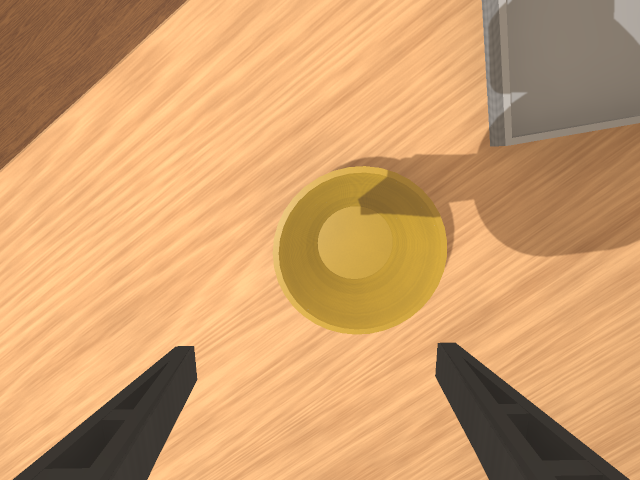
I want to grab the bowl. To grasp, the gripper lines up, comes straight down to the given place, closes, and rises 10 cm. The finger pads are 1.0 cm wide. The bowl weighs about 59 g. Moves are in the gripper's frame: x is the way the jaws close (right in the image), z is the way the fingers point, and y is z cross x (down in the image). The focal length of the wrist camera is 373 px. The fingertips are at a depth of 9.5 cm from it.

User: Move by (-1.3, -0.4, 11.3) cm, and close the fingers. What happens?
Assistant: The fingers miss it, and close on air.

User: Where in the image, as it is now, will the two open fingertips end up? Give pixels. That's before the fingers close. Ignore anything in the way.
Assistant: (234, 240) and (346, 239)

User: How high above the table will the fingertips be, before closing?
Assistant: 4.3 cm
